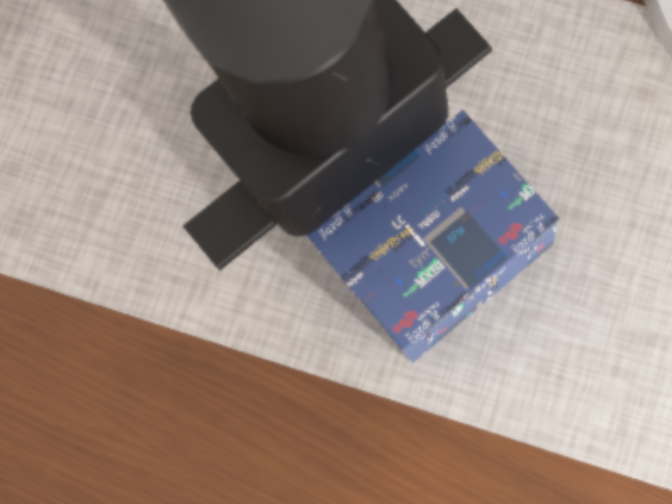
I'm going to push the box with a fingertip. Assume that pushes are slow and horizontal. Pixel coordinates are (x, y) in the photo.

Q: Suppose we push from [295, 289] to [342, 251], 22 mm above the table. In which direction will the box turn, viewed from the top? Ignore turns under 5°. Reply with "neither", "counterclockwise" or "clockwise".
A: clockwise
